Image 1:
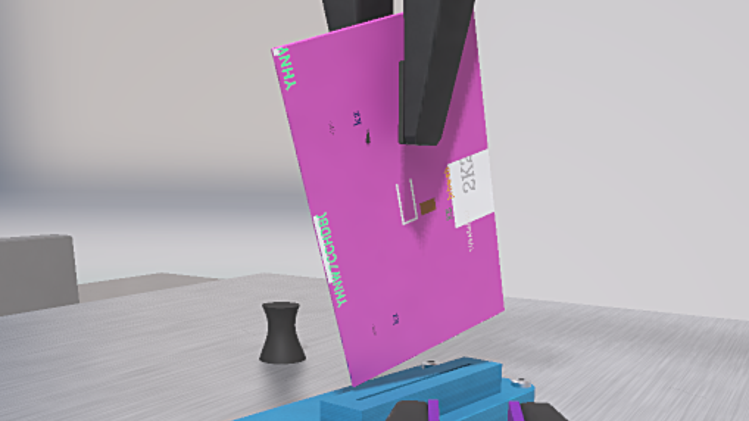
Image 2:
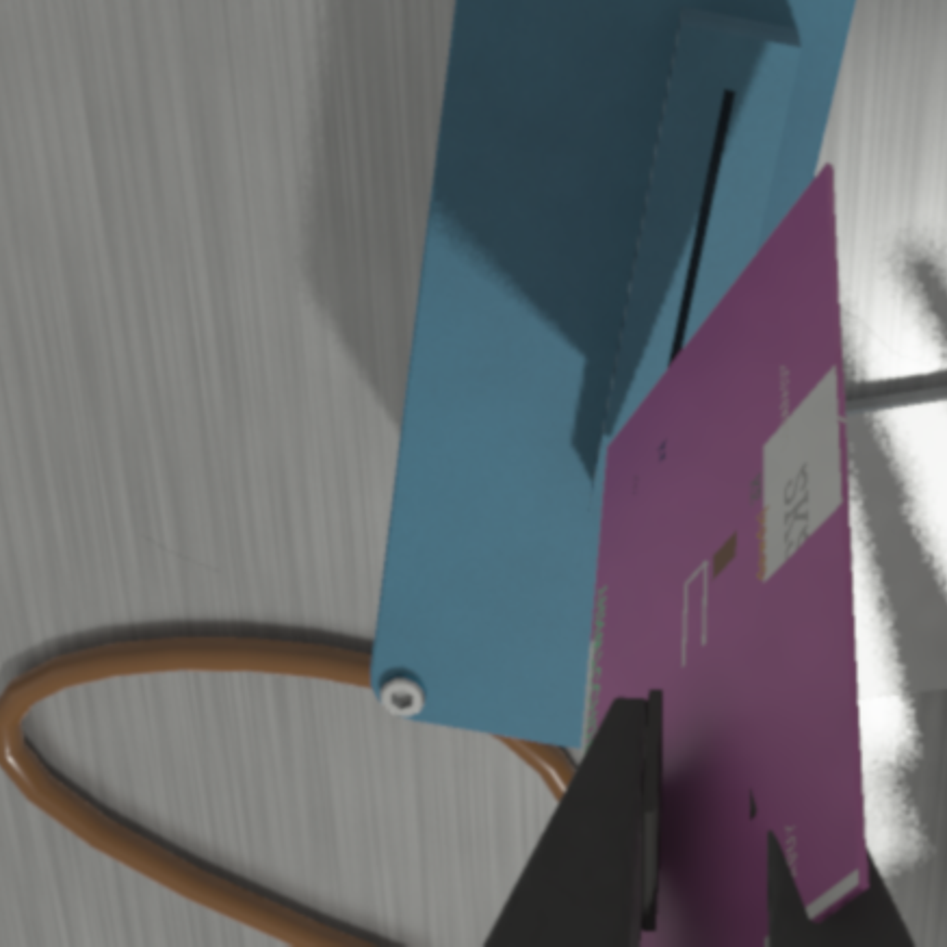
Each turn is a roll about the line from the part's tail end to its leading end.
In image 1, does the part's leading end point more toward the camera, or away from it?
away
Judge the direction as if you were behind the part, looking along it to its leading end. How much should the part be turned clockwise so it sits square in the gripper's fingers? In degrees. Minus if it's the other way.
-28
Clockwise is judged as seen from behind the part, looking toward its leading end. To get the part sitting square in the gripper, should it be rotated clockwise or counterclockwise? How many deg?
28 degrees counterclockwise
